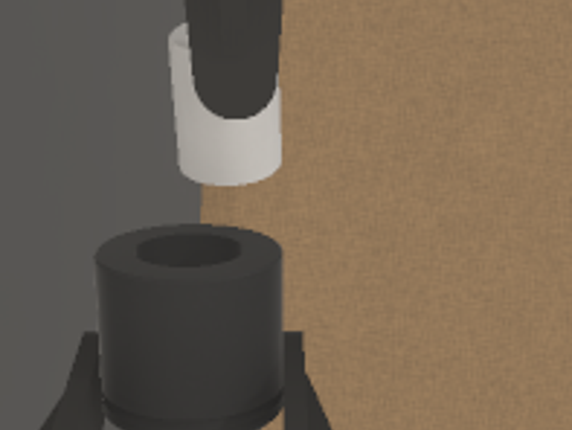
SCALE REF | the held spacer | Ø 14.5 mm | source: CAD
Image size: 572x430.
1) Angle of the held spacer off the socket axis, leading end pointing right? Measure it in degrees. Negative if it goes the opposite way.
3
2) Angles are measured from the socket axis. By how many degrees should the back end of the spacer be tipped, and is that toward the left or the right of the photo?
3°, toward the right.
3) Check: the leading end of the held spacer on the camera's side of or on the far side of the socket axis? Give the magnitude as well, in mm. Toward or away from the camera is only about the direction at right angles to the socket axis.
Far side, 12 mm
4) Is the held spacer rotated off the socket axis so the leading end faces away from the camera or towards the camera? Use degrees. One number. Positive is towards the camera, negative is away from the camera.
-13
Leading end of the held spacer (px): (230, 161)
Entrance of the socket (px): (188, 249)
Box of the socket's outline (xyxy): [133, 233, 244, 267]
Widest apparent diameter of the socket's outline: 111 px
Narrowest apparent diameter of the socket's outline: 33 px
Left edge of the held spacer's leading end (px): (179, 164)
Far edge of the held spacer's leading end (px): (228, 139)
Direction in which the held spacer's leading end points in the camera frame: [0.03, 0.82, 0.57]
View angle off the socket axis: 73 degrees
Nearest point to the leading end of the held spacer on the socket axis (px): (186, 183)
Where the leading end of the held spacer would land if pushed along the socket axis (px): (231, 223)
